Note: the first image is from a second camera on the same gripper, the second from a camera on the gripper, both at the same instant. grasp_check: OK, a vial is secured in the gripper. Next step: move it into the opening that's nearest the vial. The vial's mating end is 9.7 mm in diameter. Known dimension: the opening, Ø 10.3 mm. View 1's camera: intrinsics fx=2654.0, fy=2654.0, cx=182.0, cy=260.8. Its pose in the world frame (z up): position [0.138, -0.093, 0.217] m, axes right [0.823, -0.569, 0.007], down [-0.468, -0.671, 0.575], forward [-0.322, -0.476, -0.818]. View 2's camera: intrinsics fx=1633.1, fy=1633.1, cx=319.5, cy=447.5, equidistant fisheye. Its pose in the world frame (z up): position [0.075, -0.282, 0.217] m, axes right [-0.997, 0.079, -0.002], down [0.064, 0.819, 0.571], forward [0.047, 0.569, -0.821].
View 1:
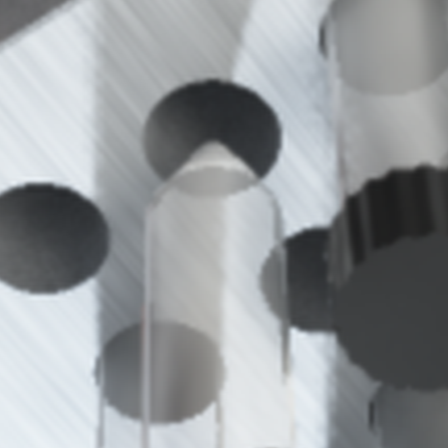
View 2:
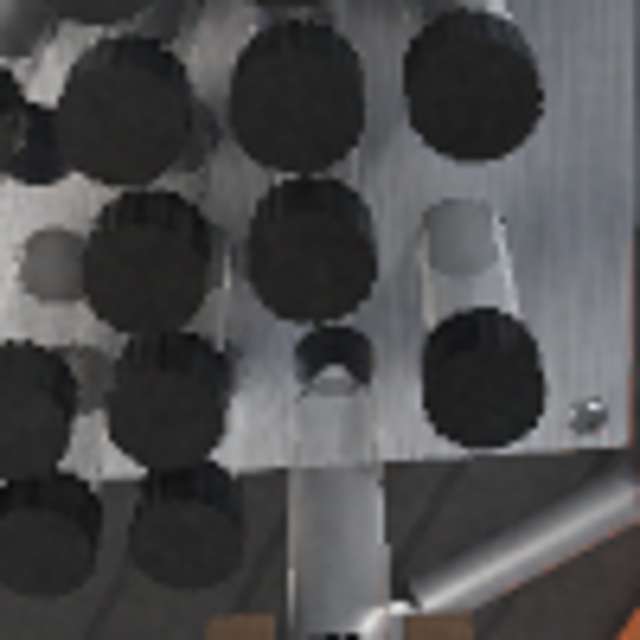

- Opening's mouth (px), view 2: (334,362)
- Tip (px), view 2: (334,372)
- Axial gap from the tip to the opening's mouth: 0.0023 m
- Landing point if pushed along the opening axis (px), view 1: (212,139)
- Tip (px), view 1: (213,156)
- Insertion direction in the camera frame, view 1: [-0.01, -0.57, 0.82]
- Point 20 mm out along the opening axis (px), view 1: (217,299)
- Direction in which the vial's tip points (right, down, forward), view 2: [0.00, -0.57, 0.82]
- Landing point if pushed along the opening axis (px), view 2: (334,361)
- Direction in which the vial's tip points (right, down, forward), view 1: [0.00, -0.57, 0.82]
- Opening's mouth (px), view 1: (212,139)
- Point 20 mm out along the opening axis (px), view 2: (335,459)
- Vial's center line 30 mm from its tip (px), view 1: (218,413)

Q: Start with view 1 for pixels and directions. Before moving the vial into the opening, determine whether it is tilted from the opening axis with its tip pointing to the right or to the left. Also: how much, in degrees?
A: 0 degrees
